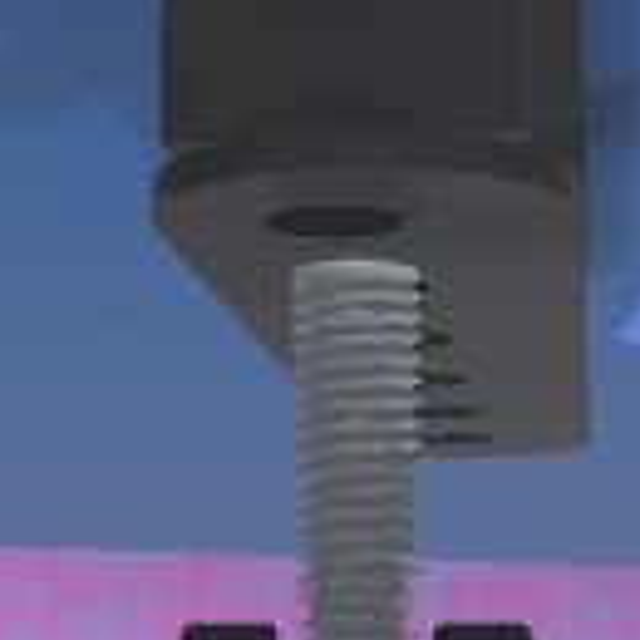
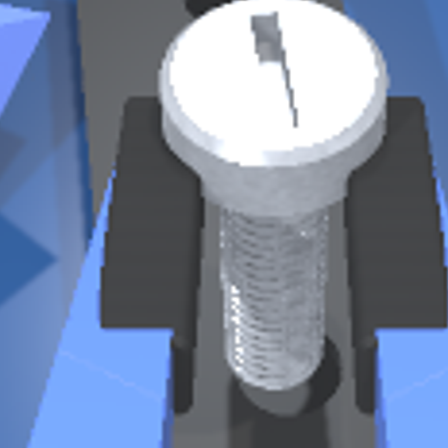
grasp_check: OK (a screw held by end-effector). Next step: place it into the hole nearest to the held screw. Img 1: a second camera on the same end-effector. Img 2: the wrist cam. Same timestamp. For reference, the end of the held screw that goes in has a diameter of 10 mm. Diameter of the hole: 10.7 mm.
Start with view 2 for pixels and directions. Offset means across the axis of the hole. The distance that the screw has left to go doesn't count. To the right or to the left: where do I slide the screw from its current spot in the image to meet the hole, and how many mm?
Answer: To the right, 1.5 mm
